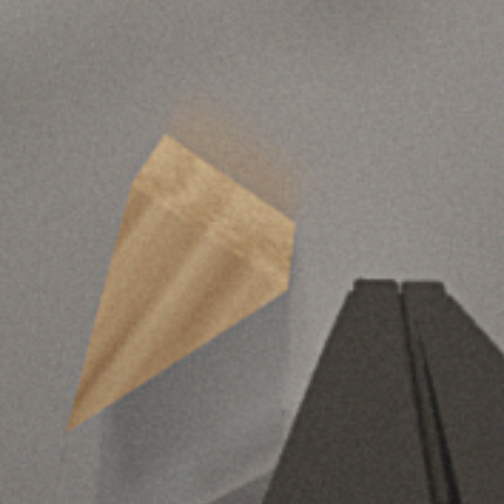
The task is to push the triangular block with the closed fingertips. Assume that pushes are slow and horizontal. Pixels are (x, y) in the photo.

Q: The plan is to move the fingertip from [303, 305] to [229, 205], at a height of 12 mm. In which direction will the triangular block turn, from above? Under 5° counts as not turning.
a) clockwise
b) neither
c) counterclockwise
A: c
